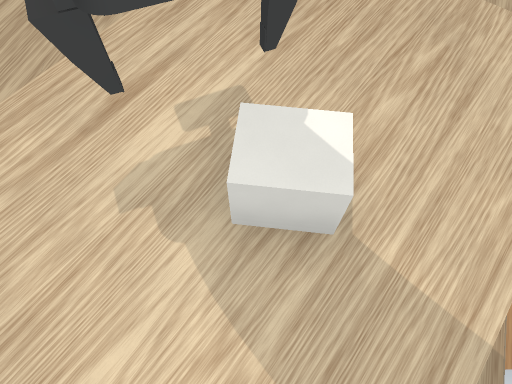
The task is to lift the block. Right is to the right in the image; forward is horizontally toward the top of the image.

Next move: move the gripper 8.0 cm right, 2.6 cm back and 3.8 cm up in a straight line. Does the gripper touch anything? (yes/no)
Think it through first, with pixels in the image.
Path of the gripper's tip: (195, 67) to (338, 48)
Height above the table: 5.8 cm to 9.6 cm
Nothing is in the way.
Answer: no
